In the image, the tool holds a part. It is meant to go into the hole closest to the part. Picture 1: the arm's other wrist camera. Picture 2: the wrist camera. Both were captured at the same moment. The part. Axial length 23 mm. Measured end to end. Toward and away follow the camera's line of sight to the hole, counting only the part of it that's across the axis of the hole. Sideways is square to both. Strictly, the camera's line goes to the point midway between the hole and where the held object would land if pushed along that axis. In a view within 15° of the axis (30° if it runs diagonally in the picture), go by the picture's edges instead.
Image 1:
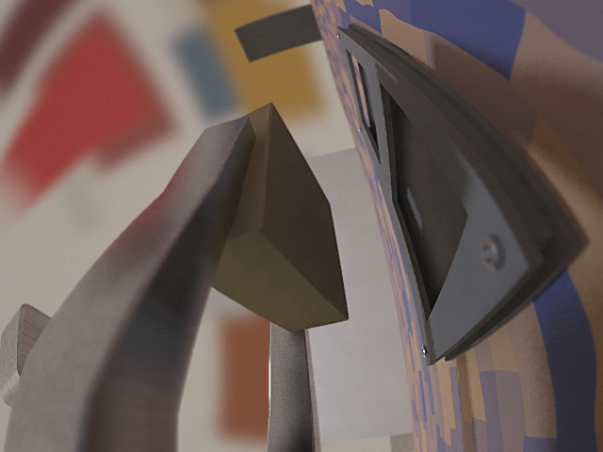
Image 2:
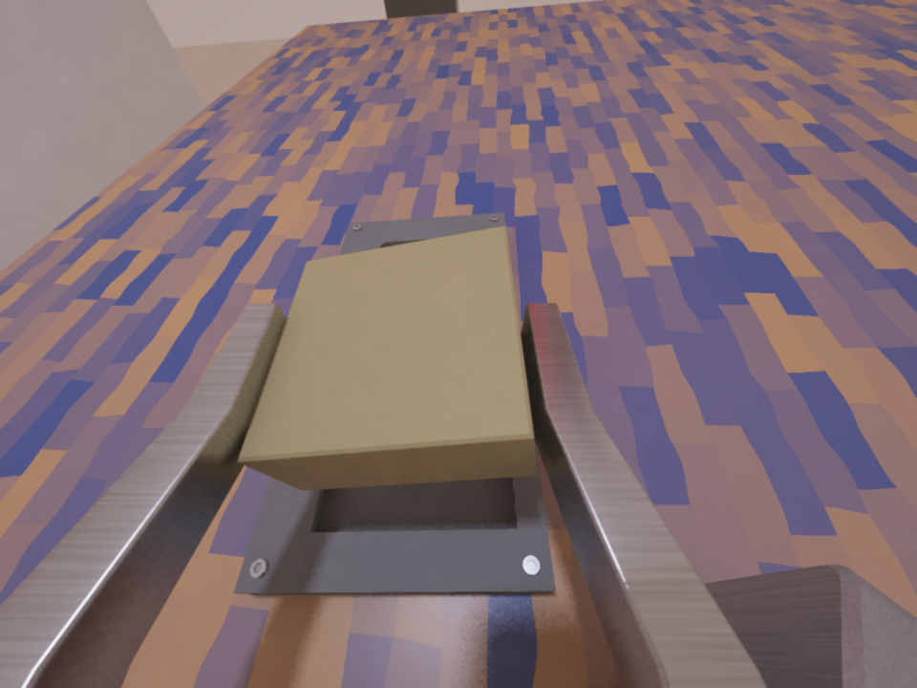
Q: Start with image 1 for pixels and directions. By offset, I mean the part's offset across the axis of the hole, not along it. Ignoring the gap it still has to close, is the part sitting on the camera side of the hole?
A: Yes
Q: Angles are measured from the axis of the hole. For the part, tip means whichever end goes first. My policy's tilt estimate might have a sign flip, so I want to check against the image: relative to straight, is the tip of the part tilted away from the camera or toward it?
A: The tip is tilted toward the camera.
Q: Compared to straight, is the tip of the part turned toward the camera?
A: Yes
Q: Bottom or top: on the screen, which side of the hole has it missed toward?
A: top
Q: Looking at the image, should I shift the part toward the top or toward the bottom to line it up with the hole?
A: Shift it toward the bottom of the image.
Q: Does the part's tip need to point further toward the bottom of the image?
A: Yes
